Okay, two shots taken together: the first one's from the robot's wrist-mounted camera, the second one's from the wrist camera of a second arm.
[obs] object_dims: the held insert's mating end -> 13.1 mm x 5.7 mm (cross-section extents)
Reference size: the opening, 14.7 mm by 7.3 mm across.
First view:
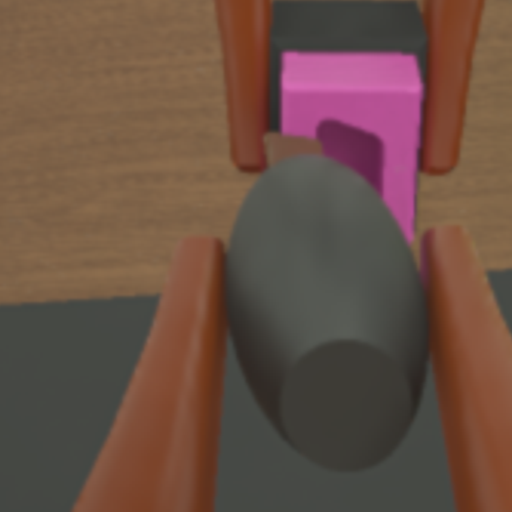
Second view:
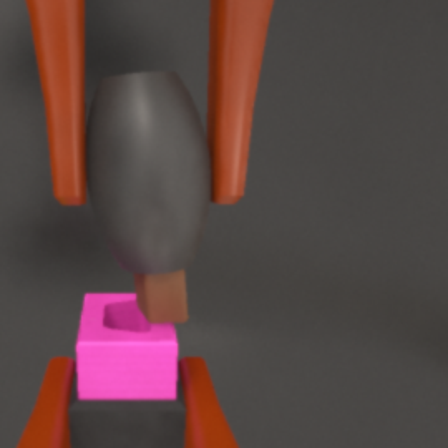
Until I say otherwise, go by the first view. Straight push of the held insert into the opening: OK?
No. Swing the held insert's rear end 6 degrees left and 3 degrees closer to the camera, pivoting on its tip. Twist it 11 degrees clockwise, as seen from its rear end. Shift the held insert 5 mm right and 1 mm farther from the camera. Then slide it straight in.
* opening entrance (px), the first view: (349, 181)
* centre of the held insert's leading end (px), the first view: (300, 178)
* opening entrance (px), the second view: (126, 315)
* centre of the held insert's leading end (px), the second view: (160, 312)
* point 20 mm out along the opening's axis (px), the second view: (126, 188)
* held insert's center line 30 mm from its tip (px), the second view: (142, 118)
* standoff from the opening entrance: 1 mm
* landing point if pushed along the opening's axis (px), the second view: (160, 316)
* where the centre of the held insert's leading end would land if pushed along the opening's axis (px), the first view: (300, 176)
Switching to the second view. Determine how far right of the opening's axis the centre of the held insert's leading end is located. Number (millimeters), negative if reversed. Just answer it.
5
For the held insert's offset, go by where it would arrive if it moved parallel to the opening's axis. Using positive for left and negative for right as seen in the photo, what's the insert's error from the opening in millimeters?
-5 mm
